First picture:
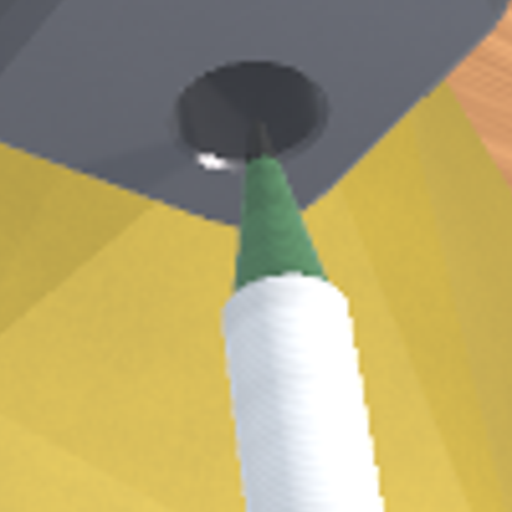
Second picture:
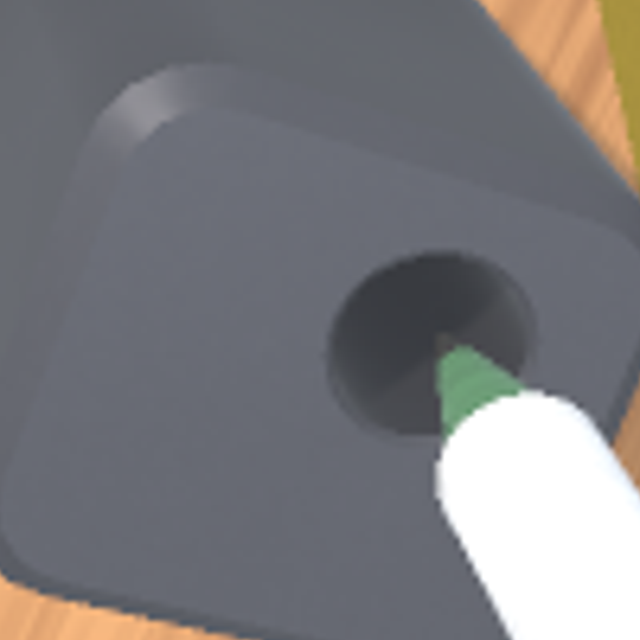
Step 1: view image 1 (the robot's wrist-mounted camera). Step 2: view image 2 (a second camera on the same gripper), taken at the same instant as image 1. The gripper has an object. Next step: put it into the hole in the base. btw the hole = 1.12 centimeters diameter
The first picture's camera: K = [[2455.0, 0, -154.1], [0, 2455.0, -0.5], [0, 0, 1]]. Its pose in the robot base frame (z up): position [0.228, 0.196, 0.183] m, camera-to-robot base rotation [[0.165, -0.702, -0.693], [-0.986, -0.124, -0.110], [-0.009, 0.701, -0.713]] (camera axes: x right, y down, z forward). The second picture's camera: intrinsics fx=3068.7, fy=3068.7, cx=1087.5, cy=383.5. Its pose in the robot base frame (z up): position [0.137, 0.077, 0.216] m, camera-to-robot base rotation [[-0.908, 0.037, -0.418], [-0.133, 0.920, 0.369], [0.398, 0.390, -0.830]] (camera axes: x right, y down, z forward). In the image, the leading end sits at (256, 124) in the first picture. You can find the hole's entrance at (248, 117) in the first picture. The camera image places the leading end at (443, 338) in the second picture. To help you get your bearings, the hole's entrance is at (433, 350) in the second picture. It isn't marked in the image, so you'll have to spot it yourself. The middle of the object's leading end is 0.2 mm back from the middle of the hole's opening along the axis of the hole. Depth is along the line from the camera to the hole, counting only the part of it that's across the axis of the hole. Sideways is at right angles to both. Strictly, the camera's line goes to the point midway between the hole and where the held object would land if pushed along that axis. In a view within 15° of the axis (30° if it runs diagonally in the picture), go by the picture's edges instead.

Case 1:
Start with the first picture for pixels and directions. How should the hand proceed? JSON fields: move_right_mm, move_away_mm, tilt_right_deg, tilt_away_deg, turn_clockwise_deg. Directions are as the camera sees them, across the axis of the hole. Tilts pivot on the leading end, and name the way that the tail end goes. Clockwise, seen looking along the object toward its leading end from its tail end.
{"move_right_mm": -0.5, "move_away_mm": -0.7, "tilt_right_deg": 0, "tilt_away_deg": 0, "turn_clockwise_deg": 0}
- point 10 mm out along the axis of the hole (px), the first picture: (262, 217)
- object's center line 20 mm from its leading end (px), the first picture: (287, 333)
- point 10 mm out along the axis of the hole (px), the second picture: (474, 420)
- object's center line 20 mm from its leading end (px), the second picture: (530, 486)
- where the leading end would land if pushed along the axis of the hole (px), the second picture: (442, 337)
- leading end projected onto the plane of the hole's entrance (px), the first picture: (255, 122)
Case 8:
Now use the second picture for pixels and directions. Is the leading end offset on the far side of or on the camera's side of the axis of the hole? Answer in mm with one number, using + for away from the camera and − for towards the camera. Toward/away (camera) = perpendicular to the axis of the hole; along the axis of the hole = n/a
-0.4
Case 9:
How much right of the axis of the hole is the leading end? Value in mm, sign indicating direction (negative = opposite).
0.8
